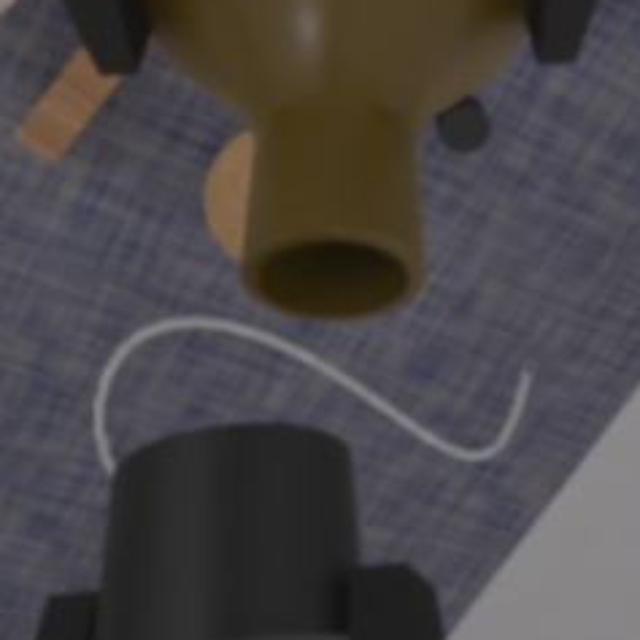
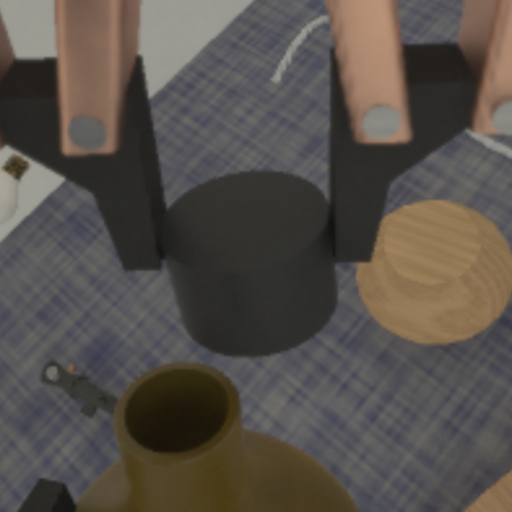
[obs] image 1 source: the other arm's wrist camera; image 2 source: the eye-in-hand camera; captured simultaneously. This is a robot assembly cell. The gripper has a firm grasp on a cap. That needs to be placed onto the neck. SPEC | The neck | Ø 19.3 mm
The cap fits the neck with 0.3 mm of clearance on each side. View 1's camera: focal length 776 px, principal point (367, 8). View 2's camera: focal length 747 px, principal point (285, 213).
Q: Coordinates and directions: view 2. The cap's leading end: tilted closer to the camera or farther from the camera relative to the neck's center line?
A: closer
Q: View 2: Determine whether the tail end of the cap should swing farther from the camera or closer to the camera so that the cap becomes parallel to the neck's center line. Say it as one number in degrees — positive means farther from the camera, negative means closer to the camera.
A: -2.6
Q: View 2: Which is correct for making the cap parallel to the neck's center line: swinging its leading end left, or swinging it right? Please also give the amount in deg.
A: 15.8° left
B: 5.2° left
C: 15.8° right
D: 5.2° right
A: B
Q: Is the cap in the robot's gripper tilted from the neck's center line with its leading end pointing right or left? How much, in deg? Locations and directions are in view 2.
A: 5.2° right
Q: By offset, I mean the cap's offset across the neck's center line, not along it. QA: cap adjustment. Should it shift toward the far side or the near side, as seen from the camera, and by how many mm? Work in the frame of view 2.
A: Near side, 7.0 mm
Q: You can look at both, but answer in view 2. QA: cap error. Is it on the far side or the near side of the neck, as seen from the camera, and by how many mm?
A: Far side, 7.0 mm
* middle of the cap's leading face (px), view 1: (235, 467)
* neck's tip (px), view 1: (333, 281)
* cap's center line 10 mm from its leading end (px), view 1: (234, 588)
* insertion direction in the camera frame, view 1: [-0.02, -0.68, 0.73]
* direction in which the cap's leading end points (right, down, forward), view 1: [-0.12, -0.68, 0.73]
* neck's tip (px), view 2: (176, 408)
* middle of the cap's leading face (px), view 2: (259, 300)
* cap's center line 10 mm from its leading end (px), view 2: (249, 248)
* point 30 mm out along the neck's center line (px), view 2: (149, 257)
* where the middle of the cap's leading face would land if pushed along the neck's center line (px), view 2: (263, 360)
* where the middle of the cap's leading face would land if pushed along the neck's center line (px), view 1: (248, 336)
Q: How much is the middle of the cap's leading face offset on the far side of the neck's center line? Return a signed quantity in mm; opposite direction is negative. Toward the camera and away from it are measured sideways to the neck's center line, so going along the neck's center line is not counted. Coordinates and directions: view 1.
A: 13.3
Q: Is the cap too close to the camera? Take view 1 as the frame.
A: No.
